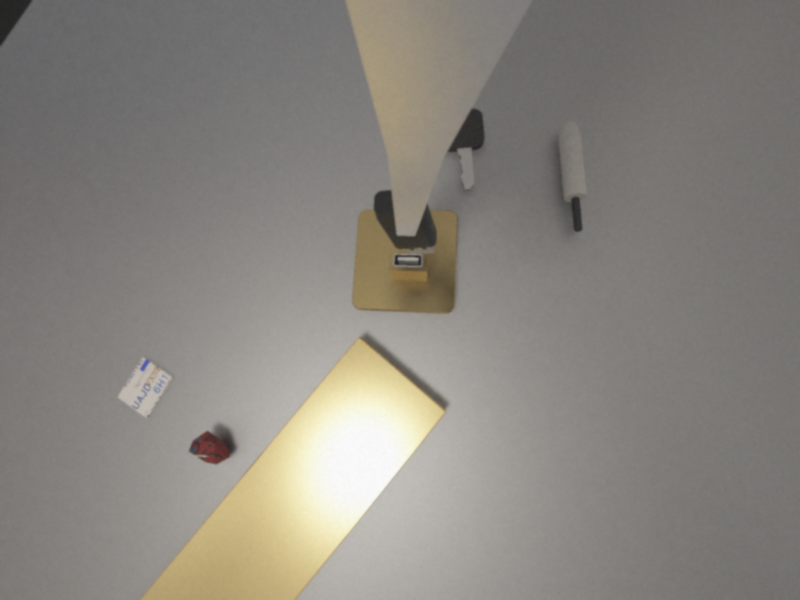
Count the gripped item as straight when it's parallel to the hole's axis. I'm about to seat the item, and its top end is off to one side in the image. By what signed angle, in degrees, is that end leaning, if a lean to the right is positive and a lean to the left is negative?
-8°

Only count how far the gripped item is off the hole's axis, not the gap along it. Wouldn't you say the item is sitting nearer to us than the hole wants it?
No

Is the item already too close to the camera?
No

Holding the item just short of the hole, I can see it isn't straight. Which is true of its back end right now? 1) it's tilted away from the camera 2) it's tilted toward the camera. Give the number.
1

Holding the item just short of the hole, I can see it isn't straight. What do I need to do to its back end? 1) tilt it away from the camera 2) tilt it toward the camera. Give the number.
2

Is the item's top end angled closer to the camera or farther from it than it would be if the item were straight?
It's angled farther from the camera.

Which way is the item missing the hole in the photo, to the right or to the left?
It's missing it to the right.

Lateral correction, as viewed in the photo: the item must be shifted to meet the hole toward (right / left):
Left
